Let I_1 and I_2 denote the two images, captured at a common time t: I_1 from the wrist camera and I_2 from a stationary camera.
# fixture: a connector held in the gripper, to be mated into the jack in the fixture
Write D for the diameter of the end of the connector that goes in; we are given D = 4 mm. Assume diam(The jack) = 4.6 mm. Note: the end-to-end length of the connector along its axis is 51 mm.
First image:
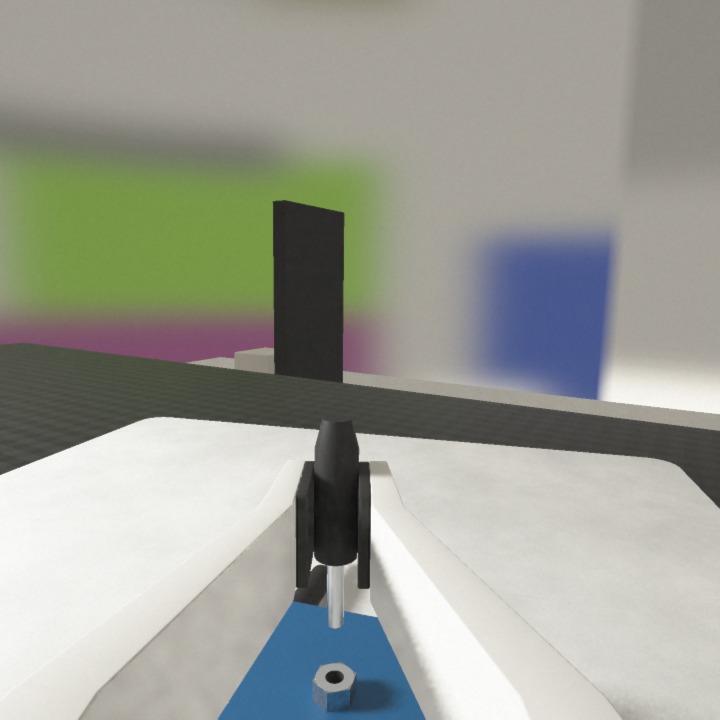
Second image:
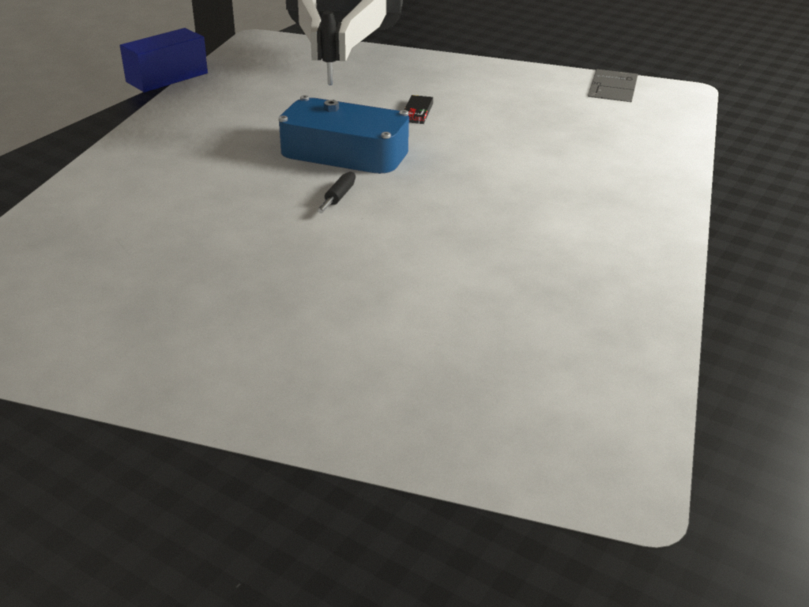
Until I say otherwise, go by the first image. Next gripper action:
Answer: It's lined up and straight, so slide it straight in.
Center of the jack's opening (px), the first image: x=334, y=677
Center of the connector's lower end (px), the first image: x=335, y=625
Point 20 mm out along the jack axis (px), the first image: x=335, y=600
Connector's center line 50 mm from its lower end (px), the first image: x=337, y=422
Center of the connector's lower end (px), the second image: x=330, y=84
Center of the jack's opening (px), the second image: x=331, y=102
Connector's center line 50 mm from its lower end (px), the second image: x=327, y=13
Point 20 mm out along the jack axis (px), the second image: x=330, y=75
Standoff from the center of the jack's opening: 14 mm
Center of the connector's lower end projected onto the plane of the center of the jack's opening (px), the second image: x=331, y=102
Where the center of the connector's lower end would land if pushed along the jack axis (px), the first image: x=334, y=676
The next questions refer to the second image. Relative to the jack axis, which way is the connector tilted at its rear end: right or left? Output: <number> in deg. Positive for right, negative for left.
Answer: 0
